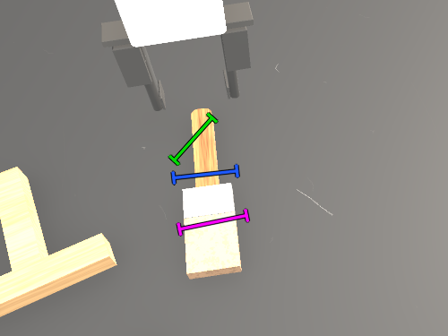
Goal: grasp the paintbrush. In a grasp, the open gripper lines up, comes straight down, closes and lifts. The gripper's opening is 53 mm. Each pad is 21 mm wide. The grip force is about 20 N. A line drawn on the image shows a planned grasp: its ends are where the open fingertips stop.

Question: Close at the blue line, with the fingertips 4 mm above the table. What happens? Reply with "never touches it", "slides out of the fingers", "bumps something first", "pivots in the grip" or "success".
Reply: success
